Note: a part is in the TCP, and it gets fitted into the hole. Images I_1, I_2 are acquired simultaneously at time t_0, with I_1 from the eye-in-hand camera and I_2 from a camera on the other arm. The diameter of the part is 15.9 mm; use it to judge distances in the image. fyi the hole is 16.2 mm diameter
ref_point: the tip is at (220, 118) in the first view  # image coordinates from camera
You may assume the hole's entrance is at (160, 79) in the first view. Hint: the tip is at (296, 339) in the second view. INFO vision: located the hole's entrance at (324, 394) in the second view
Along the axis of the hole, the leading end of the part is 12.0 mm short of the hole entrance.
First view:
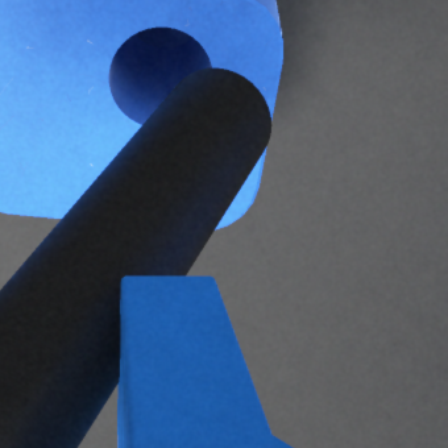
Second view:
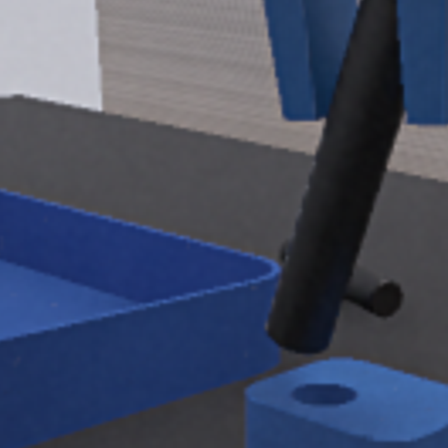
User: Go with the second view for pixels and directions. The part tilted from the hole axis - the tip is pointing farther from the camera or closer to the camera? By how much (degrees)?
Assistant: 11.2° farther

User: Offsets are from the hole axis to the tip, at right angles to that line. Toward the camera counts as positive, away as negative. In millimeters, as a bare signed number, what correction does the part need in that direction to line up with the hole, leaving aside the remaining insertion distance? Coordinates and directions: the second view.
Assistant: 6.2

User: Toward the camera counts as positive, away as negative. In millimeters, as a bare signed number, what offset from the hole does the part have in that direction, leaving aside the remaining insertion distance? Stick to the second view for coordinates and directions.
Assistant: -6.2

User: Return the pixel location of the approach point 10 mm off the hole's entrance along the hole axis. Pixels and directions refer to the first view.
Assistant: (158, 106)

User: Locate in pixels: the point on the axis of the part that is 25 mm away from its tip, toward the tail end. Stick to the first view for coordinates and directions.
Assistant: (160, 199)

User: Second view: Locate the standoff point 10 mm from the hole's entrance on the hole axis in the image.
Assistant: (324, 355)

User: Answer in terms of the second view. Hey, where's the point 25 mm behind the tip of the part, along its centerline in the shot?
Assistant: (324, 248)

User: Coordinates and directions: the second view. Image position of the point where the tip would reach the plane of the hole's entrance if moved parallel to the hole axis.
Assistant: (296, 385)

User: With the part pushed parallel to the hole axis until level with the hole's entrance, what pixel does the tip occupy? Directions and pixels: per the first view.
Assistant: (218, 85)

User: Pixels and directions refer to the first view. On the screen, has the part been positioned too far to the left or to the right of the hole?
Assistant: It has been positioned too far to the right.

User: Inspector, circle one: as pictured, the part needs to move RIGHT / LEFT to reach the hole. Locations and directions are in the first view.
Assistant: Left
